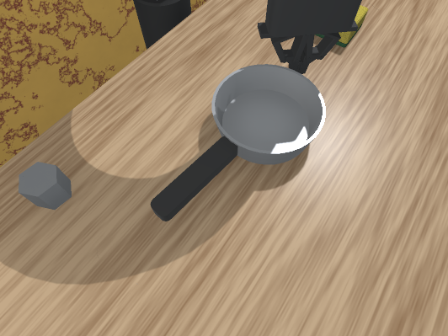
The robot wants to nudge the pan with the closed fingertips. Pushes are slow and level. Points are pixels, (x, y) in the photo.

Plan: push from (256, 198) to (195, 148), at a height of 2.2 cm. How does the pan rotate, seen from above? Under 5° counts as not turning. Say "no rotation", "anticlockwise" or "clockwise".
clockwise
